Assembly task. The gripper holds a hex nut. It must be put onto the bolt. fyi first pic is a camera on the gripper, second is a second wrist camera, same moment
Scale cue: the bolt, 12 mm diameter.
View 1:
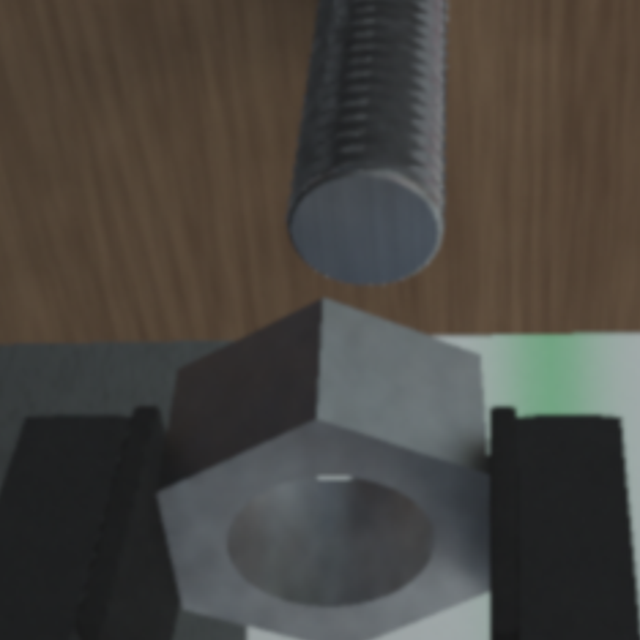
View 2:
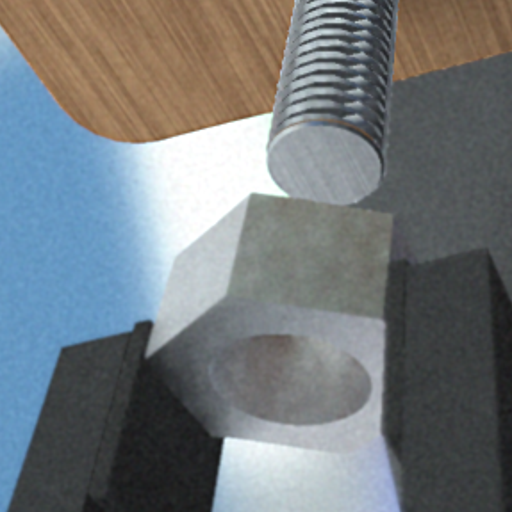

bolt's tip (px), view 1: [365, 232]
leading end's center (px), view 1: [336, 417]
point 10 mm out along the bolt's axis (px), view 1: [357, 328]
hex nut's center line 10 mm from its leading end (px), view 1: [331, 541]
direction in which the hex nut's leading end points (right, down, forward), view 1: [-0.07, -0.59, 0.80]
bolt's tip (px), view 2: [324, 167]
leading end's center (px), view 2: [308, 275]
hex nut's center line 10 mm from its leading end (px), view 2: [291, 379]
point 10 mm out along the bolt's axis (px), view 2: [313, 245]
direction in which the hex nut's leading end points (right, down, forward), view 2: [0.05, -0.66, 0.75]
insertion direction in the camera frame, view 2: [0.02, -0.63, 0.77]
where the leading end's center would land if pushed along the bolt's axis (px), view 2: [326, 146]
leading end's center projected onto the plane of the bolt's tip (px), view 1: [350, 257]
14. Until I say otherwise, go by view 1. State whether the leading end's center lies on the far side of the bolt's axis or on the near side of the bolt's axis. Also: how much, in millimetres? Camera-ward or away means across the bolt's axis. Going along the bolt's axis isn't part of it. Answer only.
far side, 3 mm
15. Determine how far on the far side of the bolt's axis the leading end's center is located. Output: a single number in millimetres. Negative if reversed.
3
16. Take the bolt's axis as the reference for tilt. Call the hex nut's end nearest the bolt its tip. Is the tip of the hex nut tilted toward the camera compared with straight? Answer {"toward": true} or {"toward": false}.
{"toward": false}
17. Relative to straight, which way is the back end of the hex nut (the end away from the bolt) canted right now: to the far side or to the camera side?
Camera side
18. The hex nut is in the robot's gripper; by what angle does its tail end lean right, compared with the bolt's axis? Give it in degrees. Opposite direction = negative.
2
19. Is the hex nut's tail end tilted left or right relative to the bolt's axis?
right
